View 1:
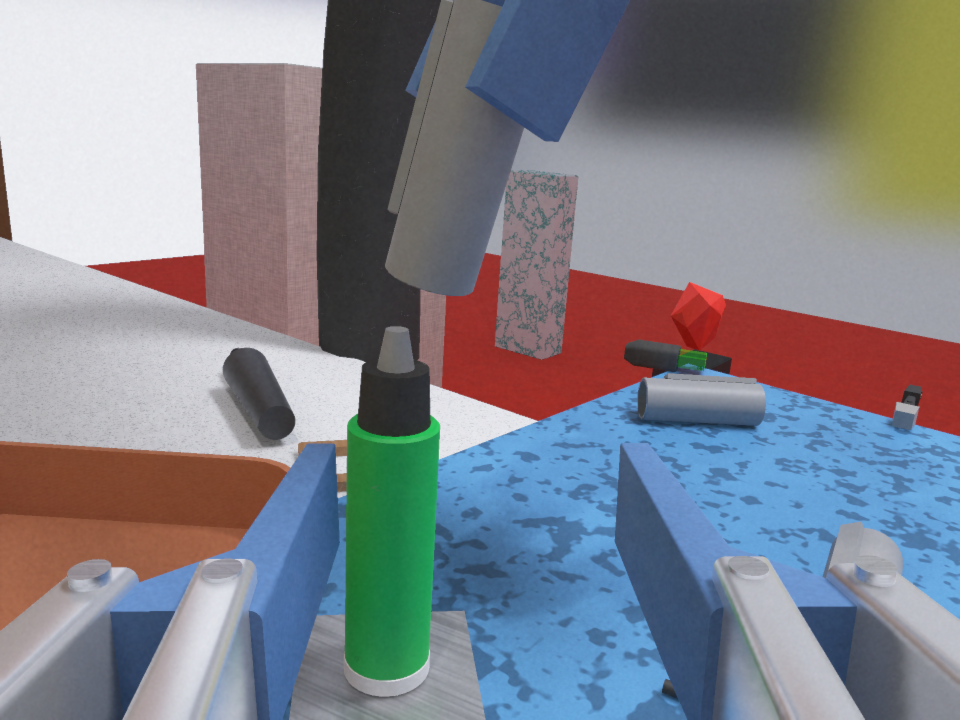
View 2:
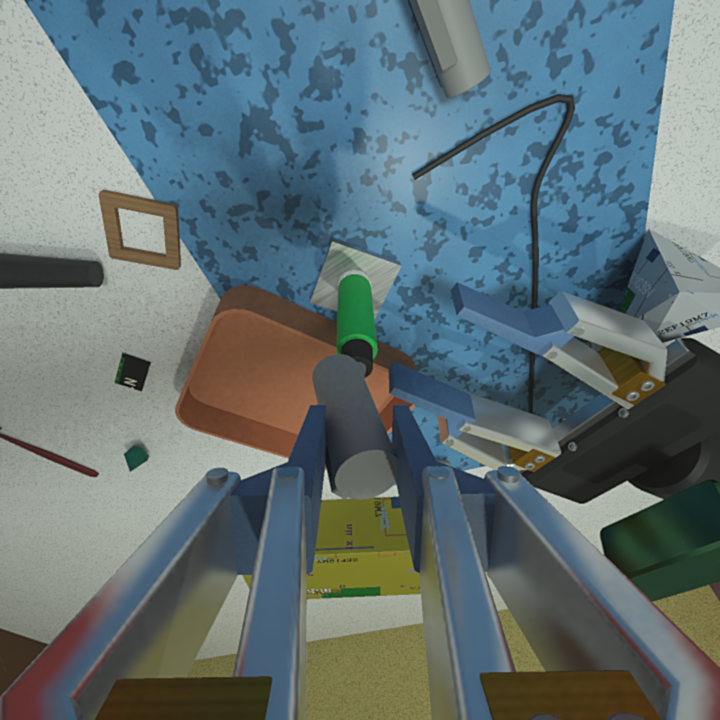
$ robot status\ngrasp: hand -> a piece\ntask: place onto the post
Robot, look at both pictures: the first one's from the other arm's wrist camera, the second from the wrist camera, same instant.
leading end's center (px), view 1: x=429, y=277
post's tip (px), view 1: x=397, y=329
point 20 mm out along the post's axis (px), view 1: x=400, y=230
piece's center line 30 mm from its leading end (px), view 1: x=468, y=141
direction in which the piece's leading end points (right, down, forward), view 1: [-0.29, 0.88, 0.37]
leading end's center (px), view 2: x=336, y=375
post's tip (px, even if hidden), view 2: x=358, y=380
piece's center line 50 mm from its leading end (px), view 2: x=364, y=463
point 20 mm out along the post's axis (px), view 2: x=359, y=414
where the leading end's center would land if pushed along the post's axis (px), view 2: x=336, y=361
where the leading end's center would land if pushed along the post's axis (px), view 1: x=427, y=315
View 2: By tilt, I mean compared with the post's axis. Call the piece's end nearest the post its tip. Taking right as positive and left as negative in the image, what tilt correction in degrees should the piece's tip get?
11°
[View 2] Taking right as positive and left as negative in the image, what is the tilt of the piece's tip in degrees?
-11°
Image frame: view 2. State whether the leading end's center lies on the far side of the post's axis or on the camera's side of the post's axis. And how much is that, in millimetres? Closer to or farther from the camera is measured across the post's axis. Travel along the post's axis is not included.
camera's side, 11.1 mm
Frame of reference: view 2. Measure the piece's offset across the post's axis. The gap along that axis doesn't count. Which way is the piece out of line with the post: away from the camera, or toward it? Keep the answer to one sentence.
It is out of line toward the camera.
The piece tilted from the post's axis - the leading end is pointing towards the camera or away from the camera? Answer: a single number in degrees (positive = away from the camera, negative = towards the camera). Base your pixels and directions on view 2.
+9
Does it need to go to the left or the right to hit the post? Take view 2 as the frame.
right
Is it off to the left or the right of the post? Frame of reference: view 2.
left
